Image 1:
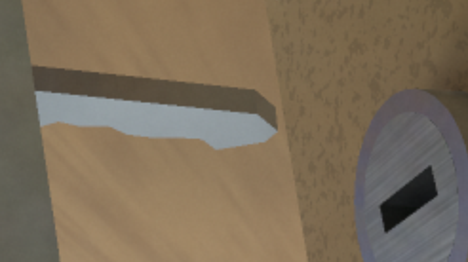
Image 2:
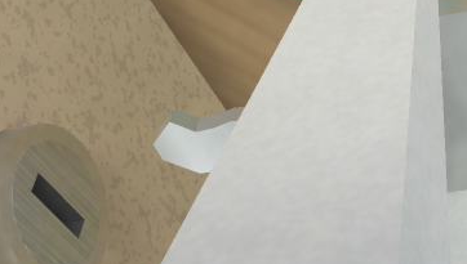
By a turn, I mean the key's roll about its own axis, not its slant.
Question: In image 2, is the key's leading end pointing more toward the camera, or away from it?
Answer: Away
